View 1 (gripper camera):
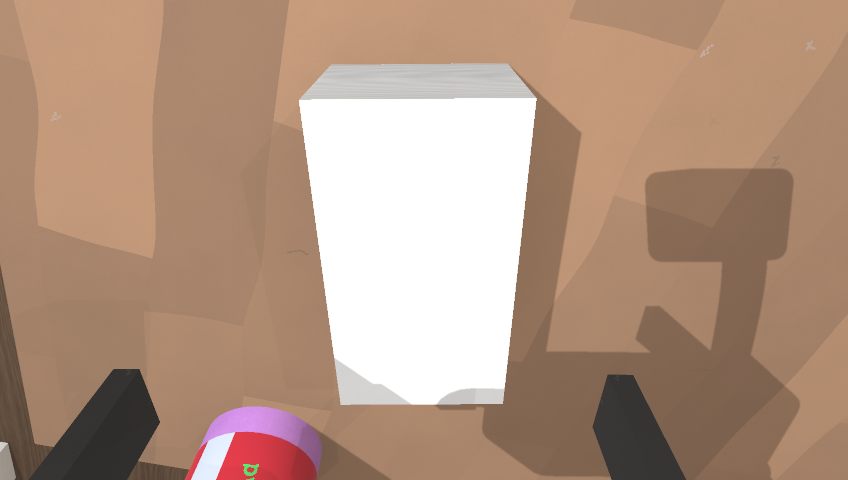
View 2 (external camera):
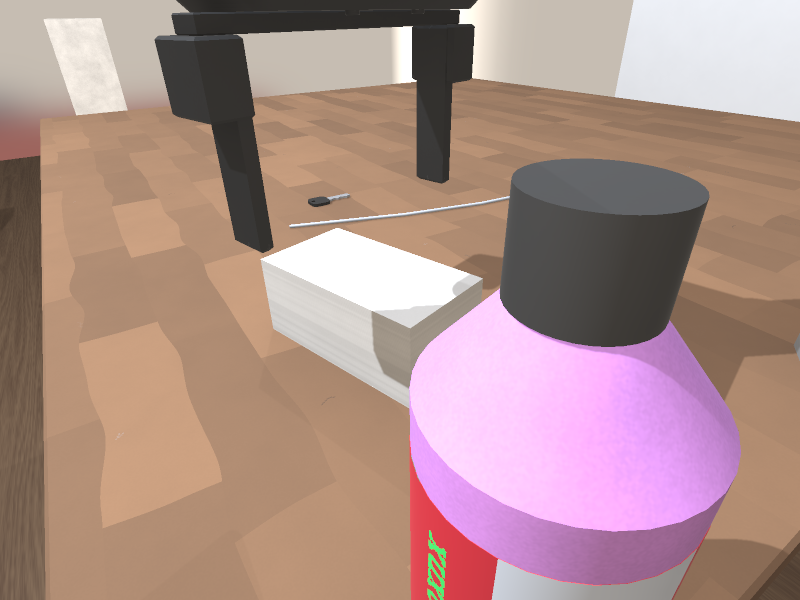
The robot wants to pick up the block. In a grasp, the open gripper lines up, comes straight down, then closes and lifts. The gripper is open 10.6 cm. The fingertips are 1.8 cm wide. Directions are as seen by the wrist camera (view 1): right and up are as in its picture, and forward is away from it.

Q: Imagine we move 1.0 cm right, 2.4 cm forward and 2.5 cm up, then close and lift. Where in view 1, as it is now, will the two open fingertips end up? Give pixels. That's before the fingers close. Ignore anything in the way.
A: (234, 277) and (601, 282)

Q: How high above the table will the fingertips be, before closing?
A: 5.1 cm

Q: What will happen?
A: The fingers miss it, and close on air.

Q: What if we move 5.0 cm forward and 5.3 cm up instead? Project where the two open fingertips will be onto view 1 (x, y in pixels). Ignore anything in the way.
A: (236, 189) and (544, 194)

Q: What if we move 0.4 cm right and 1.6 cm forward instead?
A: (203, 372) and (592, 377)

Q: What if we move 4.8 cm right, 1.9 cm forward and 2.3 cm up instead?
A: (364, 288) and (744, 293)

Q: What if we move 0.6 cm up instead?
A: (155, 368) and (599, 373)

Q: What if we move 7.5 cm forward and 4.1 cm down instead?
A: (260, 436) and (529, 439)

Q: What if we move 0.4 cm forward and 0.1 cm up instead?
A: (161, 383) and (592, 388)

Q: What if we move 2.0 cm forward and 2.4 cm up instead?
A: (194, 283) and (571, 287)
